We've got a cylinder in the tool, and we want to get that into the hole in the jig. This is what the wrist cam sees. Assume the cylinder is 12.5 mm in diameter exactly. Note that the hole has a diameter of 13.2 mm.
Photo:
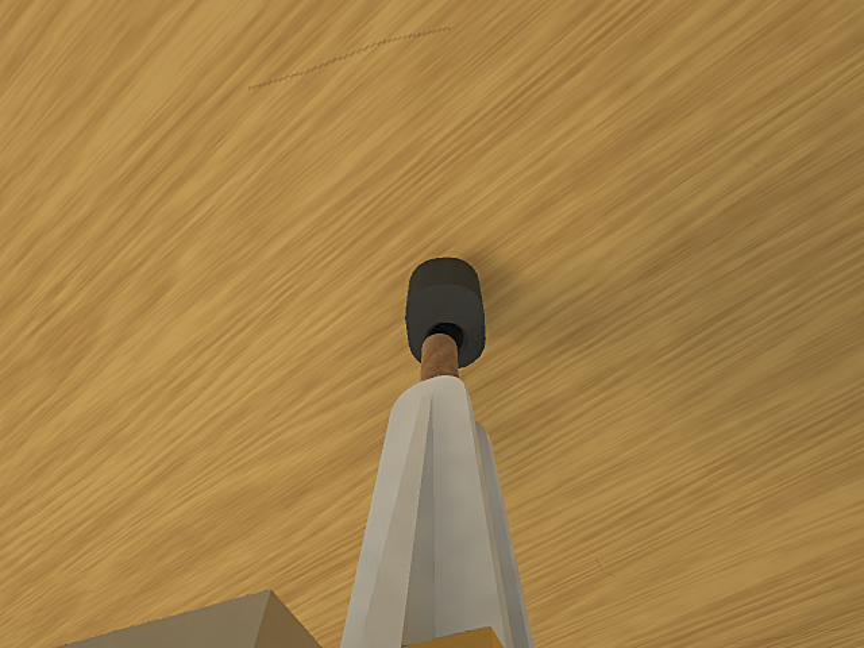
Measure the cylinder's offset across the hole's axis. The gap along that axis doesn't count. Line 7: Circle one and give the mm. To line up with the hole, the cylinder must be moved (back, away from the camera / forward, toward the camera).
Forward, toward the camera, 1.3 mm
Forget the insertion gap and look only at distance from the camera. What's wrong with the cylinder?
Too far from the camera.
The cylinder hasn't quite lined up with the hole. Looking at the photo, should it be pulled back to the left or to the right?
It should be pulled back to the right.
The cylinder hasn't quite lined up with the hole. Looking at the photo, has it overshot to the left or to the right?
It has overshot to the left.
